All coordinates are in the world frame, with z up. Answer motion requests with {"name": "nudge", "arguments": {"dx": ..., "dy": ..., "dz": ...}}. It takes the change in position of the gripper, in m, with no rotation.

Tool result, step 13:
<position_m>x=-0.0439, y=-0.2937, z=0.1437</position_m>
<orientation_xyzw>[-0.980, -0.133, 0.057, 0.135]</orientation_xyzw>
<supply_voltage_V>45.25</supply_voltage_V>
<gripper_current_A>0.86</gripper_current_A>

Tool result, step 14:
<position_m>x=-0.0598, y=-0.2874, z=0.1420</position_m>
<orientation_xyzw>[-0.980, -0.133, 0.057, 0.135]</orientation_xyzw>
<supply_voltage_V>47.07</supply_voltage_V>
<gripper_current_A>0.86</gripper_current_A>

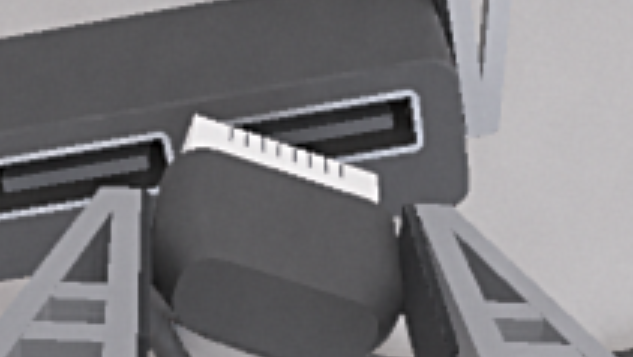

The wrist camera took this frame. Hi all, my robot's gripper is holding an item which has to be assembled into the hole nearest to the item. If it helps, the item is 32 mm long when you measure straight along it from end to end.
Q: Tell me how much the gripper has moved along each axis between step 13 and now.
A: x=-0.0159, y=0.0063, z=-0.0017
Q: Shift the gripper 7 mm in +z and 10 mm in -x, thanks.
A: {"name": "nudge", "arguments": {"dx": -0.0100, "dy": 0.0000, "dz": 0.0070}}
